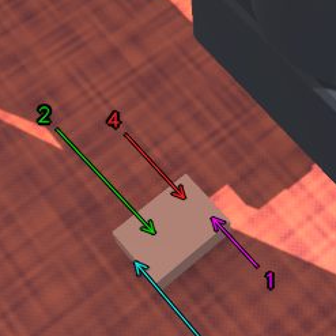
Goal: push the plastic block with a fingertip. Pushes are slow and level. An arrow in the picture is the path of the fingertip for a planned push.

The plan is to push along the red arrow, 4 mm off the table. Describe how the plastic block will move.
It slides, and turns clockwise by about 35° (seen from above).
